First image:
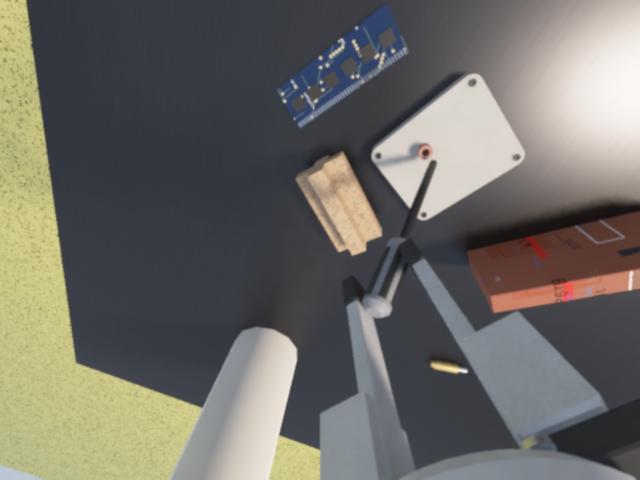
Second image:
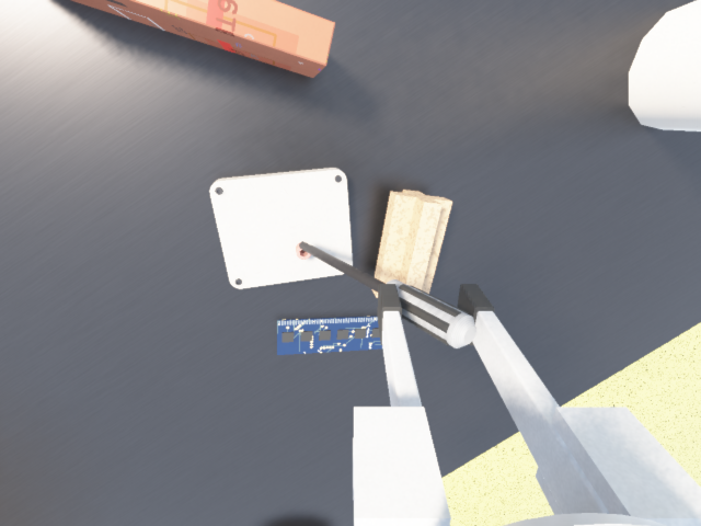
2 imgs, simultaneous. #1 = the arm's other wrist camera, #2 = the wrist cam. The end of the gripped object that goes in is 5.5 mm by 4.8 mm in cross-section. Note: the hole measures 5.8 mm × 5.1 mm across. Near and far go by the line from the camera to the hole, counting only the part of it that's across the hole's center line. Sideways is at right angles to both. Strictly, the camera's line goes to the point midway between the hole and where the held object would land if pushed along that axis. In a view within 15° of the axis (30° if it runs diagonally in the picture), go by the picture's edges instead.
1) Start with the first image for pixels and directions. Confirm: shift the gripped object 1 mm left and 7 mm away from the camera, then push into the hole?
No. That move goes the wrong way. Tilt the gripped object's back end 24° right, pivoting on its leading end. Roll it 4° counterclockwise, as seen from its back end. Move the gripped object 1 mm left and 7 mm towards the camera. Then guide it straight in.
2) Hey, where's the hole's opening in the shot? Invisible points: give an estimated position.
x=425, y=152
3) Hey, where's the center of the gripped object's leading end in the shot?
x=433, y=162
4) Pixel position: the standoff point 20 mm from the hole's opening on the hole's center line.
x=430, y=161
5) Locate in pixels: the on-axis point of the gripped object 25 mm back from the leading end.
x=425, y=183
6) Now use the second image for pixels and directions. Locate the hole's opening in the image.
x=303, y=252
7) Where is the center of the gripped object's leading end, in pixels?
x=302, y=245
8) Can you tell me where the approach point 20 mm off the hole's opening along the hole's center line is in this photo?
x=306, y=264
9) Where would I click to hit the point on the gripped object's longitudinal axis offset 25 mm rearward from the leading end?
x=323, y=256
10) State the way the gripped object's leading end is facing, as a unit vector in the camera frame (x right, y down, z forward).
[-0.57, -0.29, 0.76]
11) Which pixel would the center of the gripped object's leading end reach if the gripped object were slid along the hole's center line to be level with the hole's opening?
x=301, y=242
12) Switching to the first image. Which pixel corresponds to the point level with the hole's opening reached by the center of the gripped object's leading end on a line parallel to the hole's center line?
x=432, y=160
